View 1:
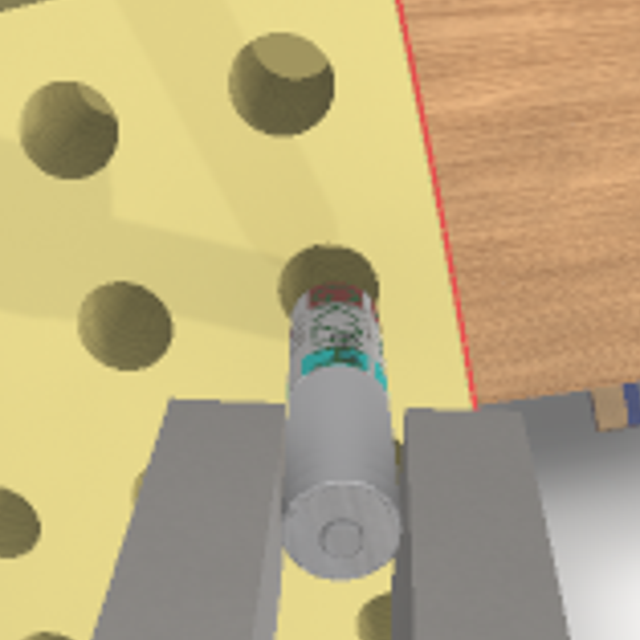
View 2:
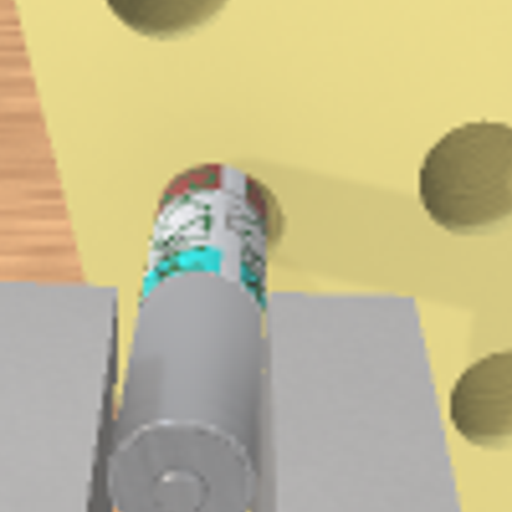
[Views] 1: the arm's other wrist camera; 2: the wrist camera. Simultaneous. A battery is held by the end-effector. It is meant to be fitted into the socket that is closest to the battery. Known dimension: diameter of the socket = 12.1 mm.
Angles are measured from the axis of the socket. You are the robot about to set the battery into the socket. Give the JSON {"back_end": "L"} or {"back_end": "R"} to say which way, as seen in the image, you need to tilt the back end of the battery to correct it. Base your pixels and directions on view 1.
{"back_end": "L"}
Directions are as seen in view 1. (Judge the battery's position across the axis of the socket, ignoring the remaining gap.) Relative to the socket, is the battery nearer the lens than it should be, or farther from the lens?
Farther
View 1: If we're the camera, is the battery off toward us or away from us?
away from us
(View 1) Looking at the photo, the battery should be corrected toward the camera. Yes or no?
Yes
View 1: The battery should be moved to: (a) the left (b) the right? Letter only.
a
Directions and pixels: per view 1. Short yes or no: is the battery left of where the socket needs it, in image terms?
No
